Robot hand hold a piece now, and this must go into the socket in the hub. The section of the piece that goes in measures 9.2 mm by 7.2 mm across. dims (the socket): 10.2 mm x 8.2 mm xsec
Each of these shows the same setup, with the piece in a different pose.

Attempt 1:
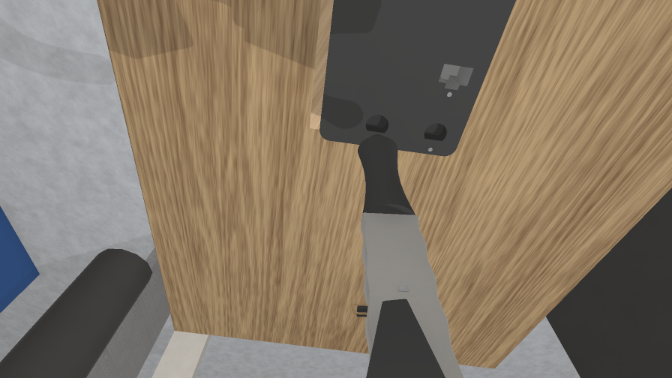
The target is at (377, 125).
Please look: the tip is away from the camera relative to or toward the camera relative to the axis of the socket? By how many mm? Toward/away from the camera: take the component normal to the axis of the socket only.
Away, 0.1 mm

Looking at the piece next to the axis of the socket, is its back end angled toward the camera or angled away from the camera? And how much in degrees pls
0°
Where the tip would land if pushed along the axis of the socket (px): (374, 126)
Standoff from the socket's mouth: 17.4 mm

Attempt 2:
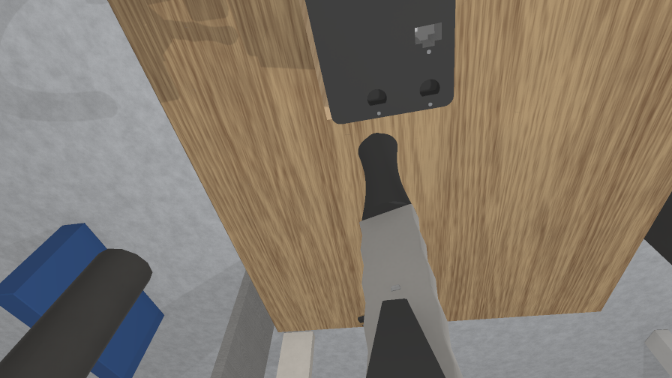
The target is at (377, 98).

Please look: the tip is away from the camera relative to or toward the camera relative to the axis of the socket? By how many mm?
Away, 0.2 mm

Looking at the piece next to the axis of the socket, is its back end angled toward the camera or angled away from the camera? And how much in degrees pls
Toward, 1°
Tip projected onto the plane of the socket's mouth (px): (369, 100)
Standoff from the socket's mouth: 46.4 mm

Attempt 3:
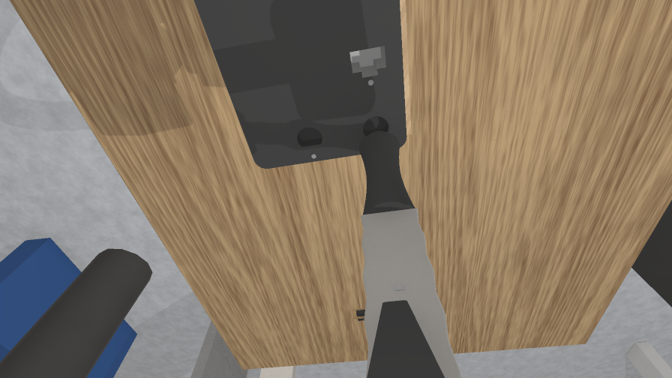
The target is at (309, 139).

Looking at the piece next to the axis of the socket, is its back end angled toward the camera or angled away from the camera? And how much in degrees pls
Away, 1°
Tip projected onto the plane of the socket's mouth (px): (377, 138)
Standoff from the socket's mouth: 2.0 mm

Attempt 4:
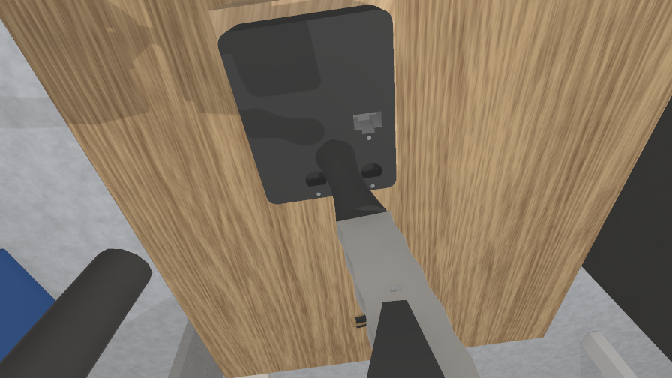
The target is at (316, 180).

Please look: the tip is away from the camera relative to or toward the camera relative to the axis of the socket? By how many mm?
Toward, 23.5 mm

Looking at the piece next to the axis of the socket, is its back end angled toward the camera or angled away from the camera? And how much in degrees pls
0°
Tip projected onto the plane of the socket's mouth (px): (330, 135)
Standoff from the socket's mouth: 13.5 mm

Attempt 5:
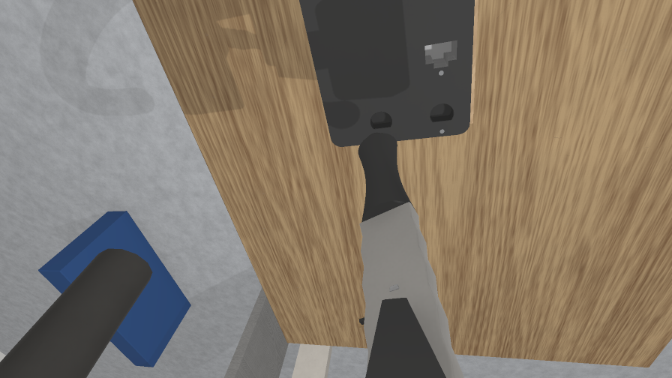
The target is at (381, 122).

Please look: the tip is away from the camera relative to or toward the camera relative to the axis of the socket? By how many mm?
Toward, 1.2 mm

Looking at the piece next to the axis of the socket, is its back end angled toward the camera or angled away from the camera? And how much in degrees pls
0°
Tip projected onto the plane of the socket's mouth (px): (379, 119)
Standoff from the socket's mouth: 23.5 mm

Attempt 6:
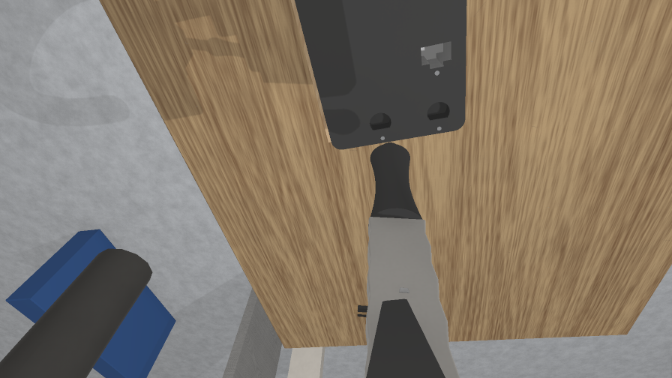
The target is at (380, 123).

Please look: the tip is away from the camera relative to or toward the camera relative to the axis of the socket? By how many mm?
Away, 1.5 mm

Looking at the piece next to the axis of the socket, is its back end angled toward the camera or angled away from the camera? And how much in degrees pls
Toward, 3°
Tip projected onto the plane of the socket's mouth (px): (384, 125)
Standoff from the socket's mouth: 26.8 mm
